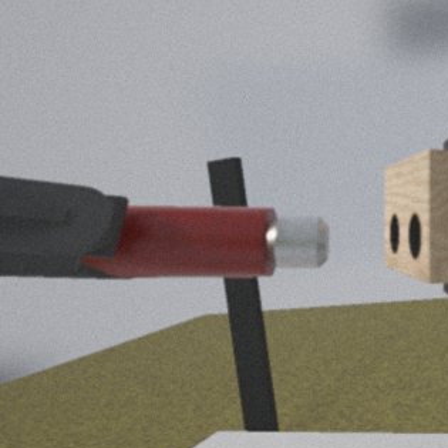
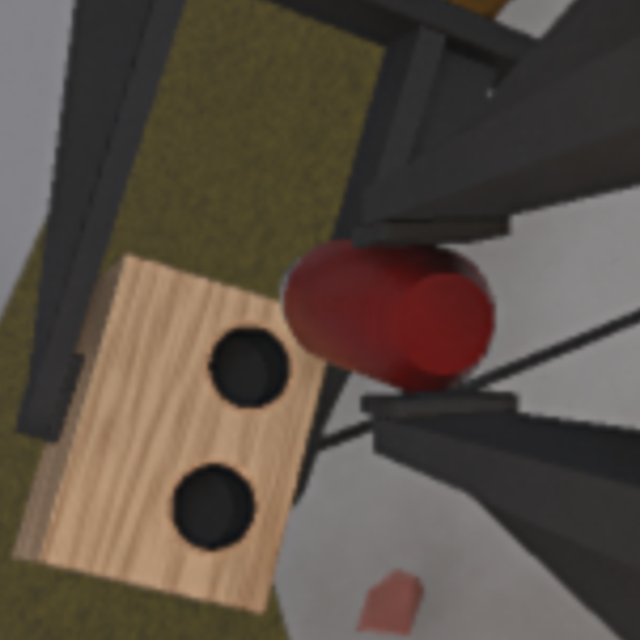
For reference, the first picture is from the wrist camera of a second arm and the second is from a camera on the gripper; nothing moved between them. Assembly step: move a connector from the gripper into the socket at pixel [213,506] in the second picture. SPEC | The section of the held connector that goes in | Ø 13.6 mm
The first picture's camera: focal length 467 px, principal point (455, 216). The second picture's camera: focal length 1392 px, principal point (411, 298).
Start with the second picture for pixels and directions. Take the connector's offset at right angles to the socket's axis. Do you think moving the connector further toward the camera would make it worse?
No
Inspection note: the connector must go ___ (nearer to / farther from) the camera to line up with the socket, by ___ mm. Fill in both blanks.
Nearer to, 17.1 mm
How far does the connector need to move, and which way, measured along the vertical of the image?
27.8 mm toward the bottom
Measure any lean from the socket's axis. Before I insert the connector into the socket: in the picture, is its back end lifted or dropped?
Dropped
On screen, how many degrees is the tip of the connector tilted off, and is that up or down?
11°, up
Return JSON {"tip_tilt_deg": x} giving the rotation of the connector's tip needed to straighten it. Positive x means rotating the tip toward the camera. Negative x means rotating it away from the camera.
{"tip_tilt_deg": 7}
